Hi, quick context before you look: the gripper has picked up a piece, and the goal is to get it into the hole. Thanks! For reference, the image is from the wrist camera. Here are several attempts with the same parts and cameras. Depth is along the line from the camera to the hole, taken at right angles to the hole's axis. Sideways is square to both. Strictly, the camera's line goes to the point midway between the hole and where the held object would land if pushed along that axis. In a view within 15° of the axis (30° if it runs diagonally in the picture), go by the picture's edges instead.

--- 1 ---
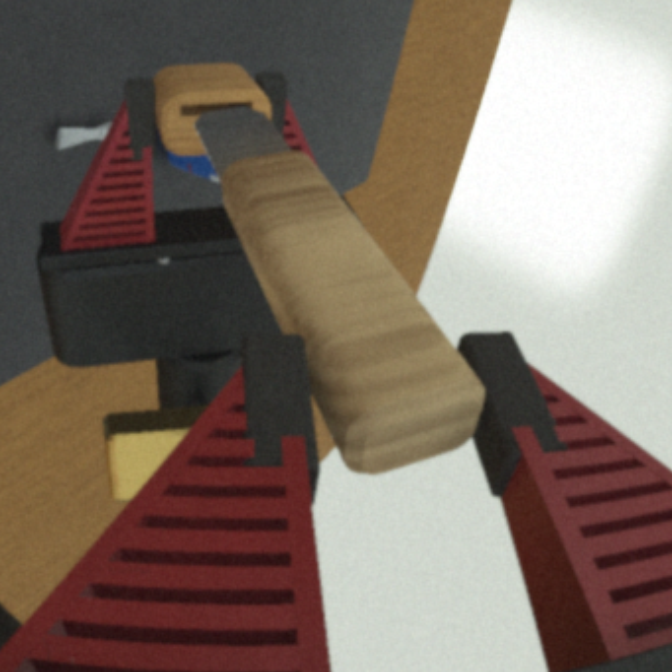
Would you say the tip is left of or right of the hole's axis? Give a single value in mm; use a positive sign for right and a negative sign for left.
1.7

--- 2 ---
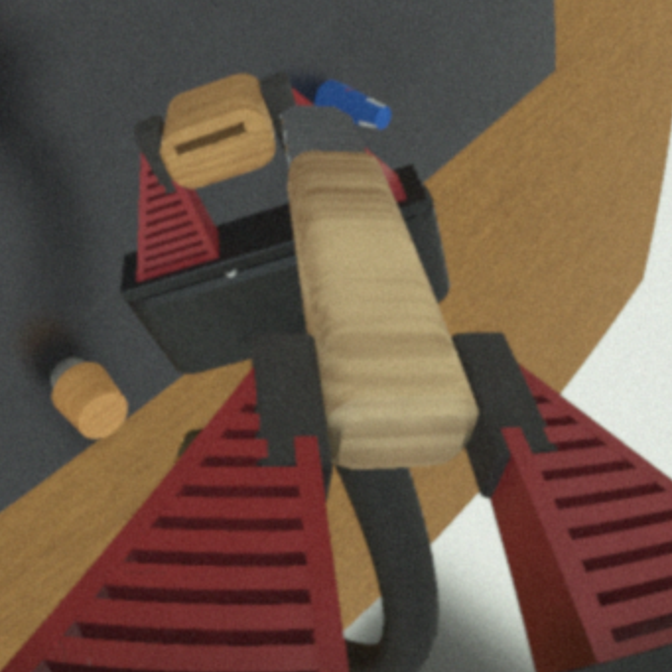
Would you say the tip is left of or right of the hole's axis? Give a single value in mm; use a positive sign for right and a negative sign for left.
32.6
